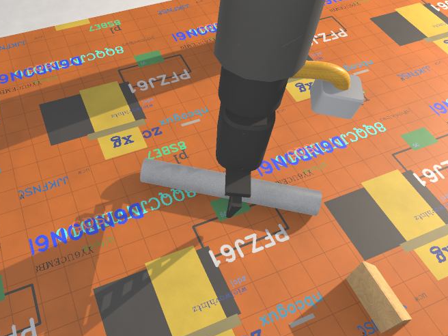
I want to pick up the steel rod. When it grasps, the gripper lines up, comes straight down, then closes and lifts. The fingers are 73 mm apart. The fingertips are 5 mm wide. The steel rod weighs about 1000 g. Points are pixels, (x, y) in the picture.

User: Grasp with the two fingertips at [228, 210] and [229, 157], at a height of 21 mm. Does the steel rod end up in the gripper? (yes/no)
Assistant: no
